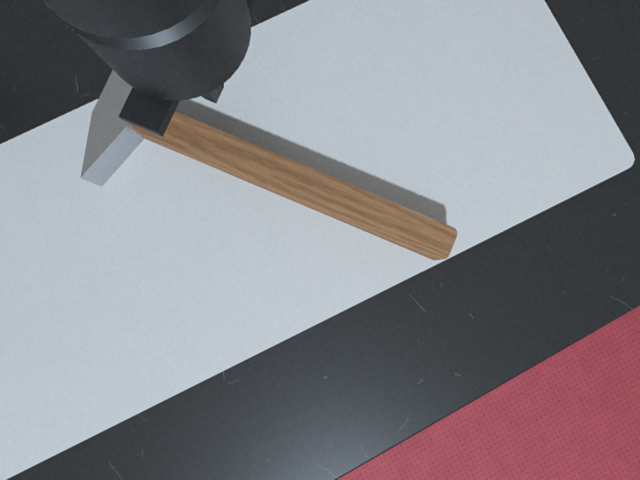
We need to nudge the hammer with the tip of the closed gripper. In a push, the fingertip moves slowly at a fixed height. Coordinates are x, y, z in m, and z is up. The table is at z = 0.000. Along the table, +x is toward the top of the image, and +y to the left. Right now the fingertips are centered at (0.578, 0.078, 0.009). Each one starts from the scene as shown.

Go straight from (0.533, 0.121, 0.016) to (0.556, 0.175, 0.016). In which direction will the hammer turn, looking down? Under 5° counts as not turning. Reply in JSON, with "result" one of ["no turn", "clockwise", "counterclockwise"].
{"result": "clockwise"}

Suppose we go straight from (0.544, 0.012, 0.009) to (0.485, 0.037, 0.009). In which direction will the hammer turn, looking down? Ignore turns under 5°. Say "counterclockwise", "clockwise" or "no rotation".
clockwise

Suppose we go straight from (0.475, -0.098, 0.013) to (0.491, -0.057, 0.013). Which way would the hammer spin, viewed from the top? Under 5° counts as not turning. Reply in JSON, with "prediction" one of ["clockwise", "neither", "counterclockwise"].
{"prediction": "neither"}

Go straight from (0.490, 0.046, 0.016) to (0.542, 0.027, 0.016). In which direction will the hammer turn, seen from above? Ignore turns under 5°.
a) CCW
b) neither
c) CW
a

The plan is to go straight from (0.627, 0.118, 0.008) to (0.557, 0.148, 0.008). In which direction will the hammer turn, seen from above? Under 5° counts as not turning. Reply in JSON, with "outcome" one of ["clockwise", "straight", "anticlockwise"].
{"outcome": "anticlockwise"}

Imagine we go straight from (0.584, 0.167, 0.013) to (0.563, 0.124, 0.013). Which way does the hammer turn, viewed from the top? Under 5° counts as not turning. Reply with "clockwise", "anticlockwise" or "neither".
neither

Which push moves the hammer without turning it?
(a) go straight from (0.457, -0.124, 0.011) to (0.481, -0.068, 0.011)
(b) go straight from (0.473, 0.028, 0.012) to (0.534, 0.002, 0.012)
(a)

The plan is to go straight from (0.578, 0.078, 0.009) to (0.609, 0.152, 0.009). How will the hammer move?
It slides, and turns counterclockwise by about 45° (seen from above).

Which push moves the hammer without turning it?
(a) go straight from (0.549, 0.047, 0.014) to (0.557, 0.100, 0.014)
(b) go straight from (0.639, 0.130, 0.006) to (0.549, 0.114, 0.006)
(b)

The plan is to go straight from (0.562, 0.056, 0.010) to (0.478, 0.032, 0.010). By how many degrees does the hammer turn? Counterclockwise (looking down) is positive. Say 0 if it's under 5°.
-25
